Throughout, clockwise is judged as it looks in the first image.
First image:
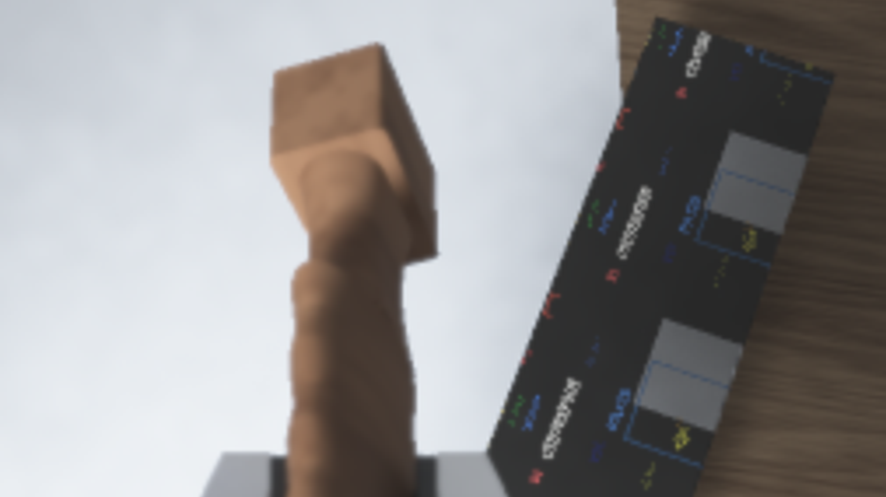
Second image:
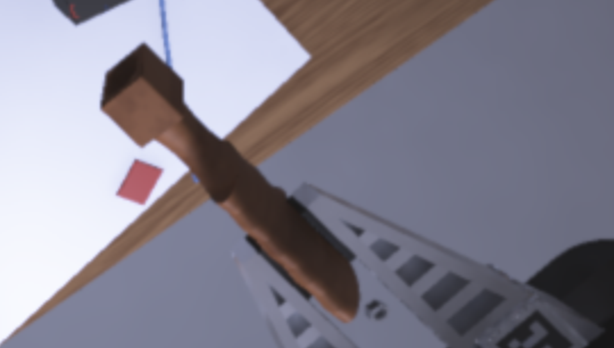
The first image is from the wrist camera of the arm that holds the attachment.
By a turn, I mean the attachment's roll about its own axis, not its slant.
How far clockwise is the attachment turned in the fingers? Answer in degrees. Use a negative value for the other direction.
-19.2
